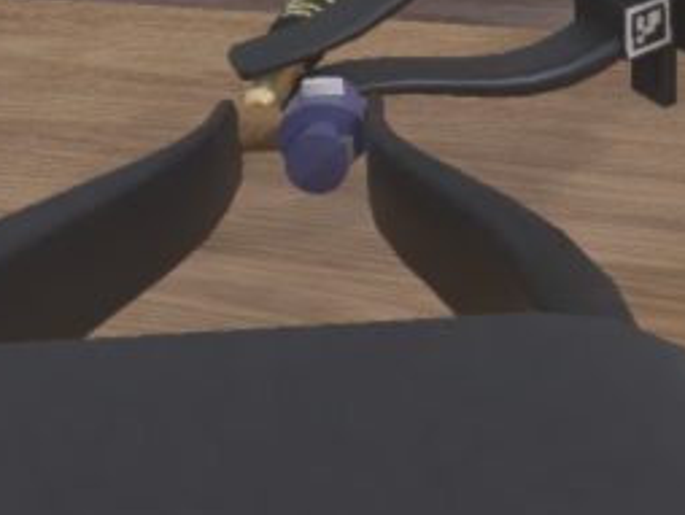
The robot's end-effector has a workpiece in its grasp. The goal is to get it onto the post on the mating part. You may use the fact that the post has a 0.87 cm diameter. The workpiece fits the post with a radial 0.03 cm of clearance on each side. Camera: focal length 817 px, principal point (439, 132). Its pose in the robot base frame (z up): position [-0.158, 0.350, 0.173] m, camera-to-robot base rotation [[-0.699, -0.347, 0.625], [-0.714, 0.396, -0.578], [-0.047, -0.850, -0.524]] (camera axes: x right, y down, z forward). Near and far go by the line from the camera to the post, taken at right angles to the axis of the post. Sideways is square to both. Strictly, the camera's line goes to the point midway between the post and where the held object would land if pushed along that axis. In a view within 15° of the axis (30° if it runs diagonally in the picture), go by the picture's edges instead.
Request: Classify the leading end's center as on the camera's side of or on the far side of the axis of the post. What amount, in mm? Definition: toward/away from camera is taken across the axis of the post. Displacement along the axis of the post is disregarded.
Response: camera's side, 9.5 mm
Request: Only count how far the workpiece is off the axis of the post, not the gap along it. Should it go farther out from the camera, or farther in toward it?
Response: Farther out from the camera, 9.5 mm.
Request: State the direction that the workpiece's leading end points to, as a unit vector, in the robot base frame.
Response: [0.75, -0.61, -0.26]
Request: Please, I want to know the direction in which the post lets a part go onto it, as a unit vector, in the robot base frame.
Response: [0.67, -0.74, -0.06]
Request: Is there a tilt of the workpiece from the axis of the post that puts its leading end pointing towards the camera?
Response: no
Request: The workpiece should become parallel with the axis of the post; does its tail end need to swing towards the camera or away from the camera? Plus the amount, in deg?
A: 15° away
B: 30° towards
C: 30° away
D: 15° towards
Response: A
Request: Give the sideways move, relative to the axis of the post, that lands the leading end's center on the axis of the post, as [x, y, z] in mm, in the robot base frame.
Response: [12.4, 11.2, -1.3]
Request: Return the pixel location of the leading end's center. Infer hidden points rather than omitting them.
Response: (328, 107)
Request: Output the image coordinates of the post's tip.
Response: (258, 109)
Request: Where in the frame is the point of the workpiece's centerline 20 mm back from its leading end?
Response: (323, 132)
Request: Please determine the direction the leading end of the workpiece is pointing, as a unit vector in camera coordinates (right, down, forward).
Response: [-0.08, -0.27, 0.96]
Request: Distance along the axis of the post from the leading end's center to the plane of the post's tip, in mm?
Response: 2.0 mm
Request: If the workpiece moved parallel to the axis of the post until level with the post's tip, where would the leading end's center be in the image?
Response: (330, 103)
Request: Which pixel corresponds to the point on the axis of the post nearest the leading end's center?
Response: (255, 113)
